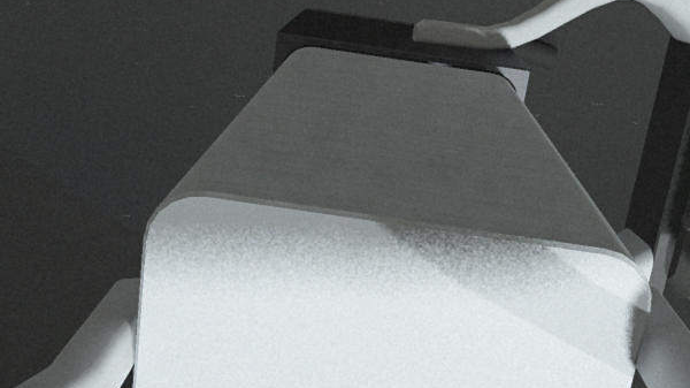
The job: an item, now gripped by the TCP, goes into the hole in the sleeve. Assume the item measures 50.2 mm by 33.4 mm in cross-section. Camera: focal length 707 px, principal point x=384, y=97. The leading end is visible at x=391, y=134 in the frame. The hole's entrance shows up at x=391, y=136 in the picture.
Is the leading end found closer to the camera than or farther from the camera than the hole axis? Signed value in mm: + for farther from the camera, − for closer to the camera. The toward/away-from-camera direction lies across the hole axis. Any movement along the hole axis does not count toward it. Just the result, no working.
-1.2
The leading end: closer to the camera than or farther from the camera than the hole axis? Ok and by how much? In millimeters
closer, 1.2 mm
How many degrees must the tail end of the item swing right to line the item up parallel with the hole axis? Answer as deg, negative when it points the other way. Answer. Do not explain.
1
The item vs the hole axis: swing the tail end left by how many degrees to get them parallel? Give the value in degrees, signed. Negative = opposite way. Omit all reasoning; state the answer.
-1
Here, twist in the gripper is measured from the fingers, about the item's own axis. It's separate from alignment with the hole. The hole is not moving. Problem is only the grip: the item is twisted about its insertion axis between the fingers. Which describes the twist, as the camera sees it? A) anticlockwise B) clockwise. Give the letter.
B
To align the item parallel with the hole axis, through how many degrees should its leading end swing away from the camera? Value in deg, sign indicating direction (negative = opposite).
0
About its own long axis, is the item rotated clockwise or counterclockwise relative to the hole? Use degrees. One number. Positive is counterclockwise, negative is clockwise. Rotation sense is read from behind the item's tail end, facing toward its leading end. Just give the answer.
0
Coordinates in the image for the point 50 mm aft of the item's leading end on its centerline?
x=388, y=229
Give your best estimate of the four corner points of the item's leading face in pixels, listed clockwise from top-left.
x=288, y=45, x=517, y=78, x=490, y=219, x=271, y=188
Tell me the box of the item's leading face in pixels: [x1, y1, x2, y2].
[271, 45, 517, 219]
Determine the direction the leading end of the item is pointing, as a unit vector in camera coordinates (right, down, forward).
[0.02, -0.23, 0.97]
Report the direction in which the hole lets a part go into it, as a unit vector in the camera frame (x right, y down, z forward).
[0.01, -0.23, 0.97]
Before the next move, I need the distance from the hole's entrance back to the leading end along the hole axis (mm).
2.4 mm
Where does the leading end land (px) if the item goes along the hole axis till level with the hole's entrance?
x=392, y=131
